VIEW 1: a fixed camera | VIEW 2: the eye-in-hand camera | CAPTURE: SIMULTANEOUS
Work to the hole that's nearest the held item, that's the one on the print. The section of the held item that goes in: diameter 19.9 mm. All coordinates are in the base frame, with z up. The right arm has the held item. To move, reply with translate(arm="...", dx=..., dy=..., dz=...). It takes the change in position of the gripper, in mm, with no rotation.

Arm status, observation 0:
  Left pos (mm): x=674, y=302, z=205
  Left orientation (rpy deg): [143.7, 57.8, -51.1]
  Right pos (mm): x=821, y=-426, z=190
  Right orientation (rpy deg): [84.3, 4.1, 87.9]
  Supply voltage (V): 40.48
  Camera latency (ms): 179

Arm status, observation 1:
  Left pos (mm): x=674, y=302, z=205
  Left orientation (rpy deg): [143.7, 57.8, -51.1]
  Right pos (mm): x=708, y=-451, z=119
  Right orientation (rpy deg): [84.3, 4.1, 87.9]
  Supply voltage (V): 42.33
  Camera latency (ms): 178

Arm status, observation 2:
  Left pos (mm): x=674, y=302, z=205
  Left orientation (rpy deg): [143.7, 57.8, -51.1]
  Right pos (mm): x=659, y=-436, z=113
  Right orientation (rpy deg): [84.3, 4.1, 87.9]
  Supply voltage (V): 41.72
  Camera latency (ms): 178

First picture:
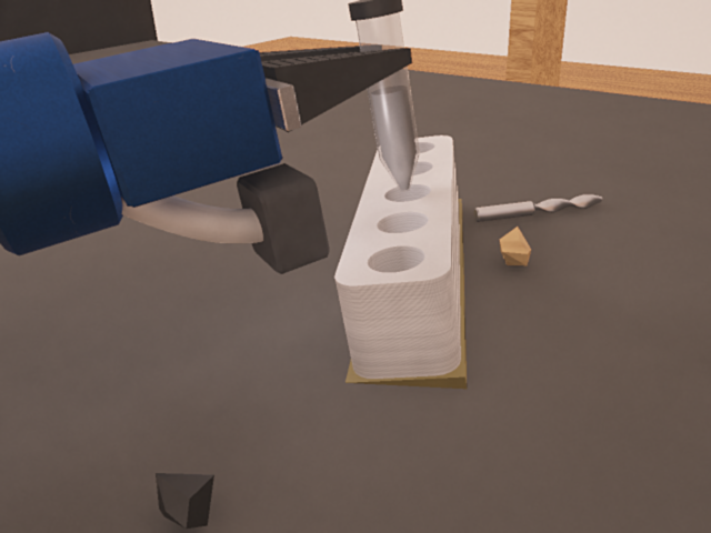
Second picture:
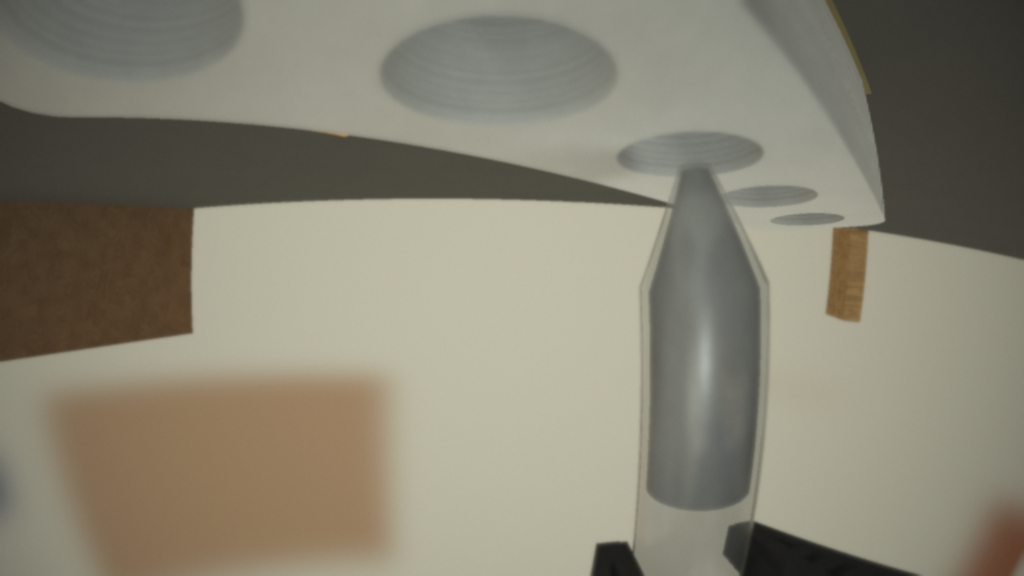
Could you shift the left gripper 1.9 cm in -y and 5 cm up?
translate(arm="left", dx=0, dy=-19, dz=50)
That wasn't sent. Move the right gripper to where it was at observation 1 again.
translate(arm="right", dx=49, dy=-15, dz=6)
